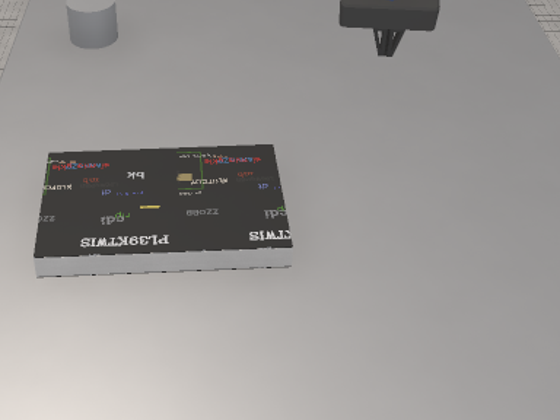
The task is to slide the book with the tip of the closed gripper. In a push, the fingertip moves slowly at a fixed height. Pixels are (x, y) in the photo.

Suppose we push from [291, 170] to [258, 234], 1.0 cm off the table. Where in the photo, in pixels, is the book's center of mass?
[162, 206]

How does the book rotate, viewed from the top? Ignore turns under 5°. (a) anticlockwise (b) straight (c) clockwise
c
